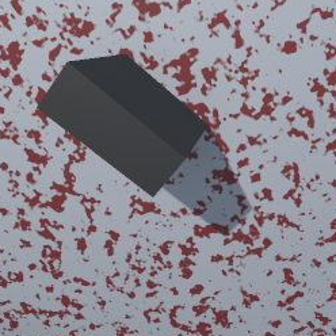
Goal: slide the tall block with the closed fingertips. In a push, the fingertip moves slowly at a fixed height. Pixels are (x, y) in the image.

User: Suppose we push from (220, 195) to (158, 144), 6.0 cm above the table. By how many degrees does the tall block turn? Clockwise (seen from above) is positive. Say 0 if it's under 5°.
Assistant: 0
